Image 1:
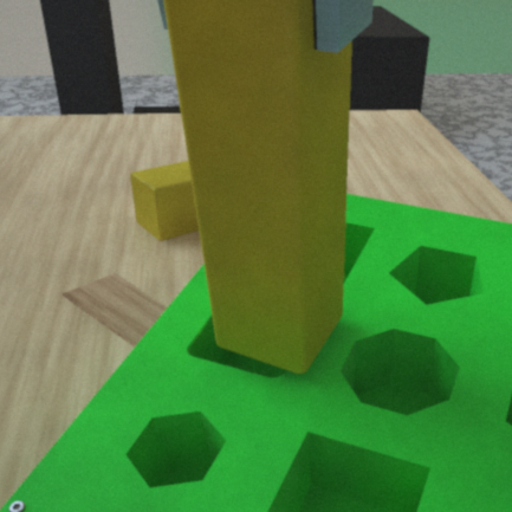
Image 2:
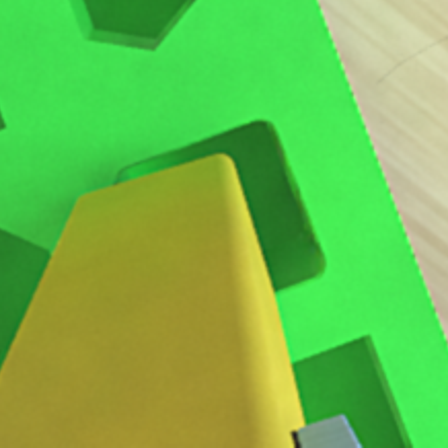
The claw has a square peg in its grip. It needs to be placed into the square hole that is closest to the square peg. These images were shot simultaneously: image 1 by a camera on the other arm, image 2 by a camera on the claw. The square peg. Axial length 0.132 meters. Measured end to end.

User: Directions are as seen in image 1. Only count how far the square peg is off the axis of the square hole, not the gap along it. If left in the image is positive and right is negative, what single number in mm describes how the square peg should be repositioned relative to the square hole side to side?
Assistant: +11.0 mm
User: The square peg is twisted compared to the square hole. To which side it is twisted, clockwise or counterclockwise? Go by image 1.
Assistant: Clockwise
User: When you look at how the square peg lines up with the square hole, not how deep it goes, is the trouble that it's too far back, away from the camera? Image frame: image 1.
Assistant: No
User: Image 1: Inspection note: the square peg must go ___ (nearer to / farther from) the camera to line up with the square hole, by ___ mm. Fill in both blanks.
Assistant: Farther from, 4.6 mm
